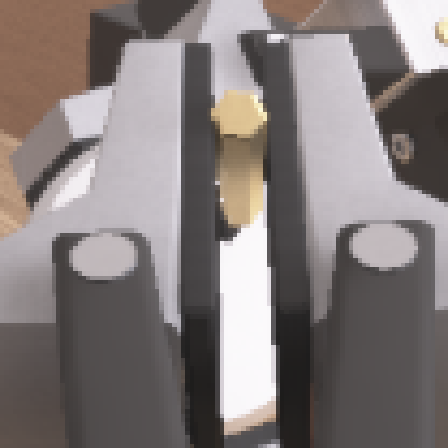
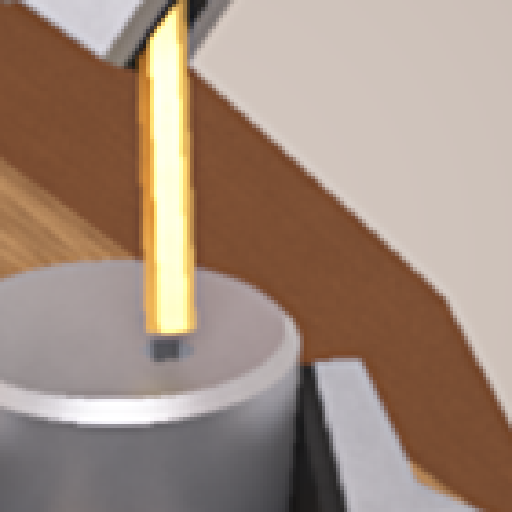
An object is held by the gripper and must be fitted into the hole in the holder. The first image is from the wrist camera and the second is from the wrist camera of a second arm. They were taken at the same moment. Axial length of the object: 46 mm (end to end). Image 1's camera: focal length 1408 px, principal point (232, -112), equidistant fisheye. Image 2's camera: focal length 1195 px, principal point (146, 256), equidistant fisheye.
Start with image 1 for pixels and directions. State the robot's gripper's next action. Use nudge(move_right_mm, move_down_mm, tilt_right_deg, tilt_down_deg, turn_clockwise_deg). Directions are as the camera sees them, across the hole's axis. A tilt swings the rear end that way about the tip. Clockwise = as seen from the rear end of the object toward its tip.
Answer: nudge(-1.5, 0.8, 20, -10, 2)
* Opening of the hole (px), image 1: (221, 222)
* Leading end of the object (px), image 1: (241, 209)
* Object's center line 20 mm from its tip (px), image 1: (240, 175)
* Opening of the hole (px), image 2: (167, 350)
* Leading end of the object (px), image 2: (170, 332)
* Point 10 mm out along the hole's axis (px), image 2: (168, 248)
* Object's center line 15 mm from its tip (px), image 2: (165, 165)
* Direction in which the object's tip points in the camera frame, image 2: [0.03, 1.00, -0.02]
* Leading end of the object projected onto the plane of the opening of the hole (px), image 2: (170, 358)
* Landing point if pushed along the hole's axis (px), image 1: (234, 216)
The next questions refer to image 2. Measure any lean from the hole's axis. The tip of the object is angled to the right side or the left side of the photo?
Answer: It is angled to the right side.
